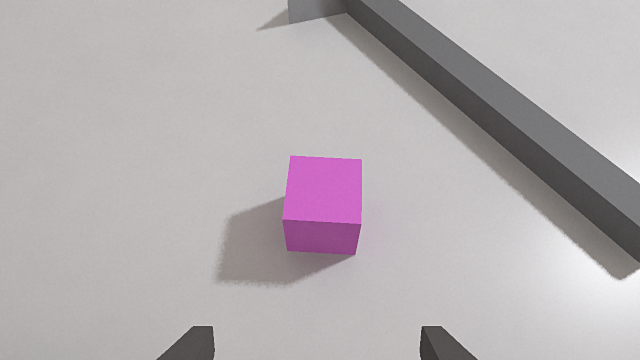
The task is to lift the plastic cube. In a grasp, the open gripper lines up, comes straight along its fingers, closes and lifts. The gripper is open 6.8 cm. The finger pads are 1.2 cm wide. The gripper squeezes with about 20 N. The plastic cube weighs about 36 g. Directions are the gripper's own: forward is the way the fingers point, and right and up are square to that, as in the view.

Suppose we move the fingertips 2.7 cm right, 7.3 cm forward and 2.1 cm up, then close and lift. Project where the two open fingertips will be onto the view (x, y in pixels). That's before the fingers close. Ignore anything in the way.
[302, 201] and [443, 201]

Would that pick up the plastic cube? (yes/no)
no
